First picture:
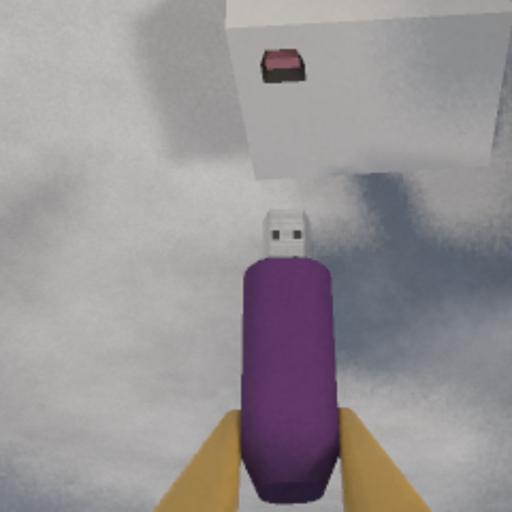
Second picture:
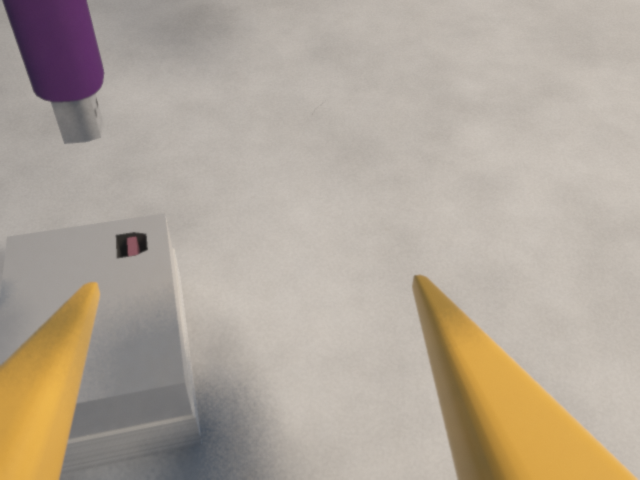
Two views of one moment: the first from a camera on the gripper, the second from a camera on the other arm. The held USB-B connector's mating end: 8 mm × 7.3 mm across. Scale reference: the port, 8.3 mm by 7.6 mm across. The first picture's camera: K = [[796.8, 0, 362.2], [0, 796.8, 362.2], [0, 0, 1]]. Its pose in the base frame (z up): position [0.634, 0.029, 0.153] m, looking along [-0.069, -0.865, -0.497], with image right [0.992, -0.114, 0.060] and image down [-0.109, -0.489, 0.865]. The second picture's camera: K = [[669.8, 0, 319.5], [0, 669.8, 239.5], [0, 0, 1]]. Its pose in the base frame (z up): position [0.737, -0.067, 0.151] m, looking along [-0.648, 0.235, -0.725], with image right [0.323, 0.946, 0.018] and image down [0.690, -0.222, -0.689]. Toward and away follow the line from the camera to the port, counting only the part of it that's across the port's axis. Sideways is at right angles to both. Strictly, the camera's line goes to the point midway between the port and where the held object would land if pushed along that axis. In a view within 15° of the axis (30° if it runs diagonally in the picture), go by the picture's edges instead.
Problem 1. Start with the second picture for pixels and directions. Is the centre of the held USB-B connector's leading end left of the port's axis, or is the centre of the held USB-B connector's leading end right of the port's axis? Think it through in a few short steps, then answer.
Tip at (84, 131), port at (131, 244)
Gap along the axis ≈ 35.3 mm
Pushed straight in, it lands at (118, 246)
Its miss has a component of 13.6 px left
Scale that way ≈ 4.18 px/mm
Offset = 13.6 / 4.18 = 3.3 mm
Answer: left

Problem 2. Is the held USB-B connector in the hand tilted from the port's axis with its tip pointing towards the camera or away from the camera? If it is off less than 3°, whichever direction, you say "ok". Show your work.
Tip at (84, 131)
20 mm back along its center line: (59, 46)
If it were straight, that would be at (59, 46)
The difference has a component of 0.0 px towards the camera
At about 2.7 px/mm, that's 0.0 / 2.7 = 0.0 mm
Its rear end leans asin(0.0 / 20) = 0° that way
Answer: ok
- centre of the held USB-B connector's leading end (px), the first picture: (286, 222)
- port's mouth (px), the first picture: (282, 66)
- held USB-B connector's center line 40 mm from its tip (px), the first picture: (290, 435)
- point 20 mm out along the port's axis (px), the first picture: (283, 143)
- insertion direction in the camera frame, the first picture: [-0.06, -0.87, 0.50]
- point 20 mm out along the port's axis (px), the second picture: (115, 184)
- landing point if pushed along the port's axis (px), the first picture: (284, 80)

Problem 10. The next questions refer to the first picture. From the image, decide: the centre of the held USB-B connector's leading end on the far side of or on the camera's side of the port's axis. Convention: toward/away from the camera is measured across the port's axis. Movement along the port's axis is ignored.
far side

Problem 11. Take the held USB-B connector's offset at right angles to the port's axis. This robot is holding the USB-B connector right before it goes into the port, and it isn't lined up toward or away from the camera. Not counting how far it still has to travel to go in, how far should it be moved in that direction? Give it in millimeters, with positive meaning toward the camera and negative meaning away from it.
+3.3 mm
